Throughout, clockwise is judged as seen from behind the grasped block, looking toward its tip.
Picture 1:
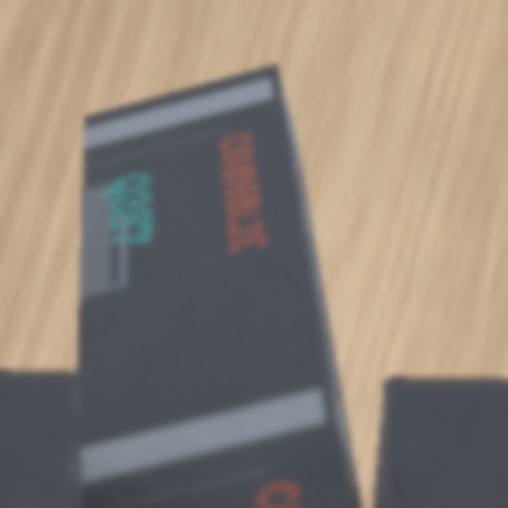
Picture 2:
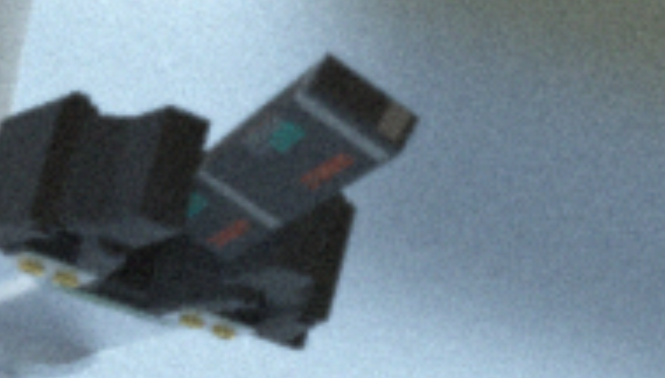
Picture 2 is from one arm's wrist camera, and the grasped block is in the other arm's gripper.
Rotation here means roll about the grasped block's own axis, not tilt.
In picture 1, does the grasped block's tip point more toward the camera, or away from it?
Away

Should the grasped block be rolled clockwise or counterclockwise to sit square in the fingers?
Clockwise
